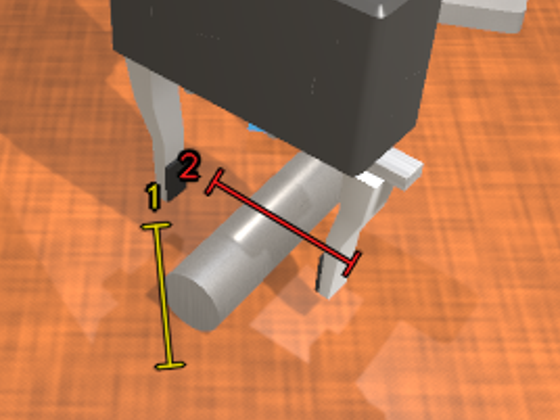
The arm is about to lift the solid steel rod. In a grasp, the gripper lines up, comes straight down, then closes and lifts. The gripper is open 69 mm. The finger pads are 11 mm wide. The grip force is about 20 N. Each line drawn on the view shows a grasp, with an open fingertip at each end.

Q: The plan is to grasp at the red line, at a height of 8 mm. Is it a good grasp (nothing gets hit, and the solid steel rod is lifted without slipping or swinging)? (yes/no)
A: yes
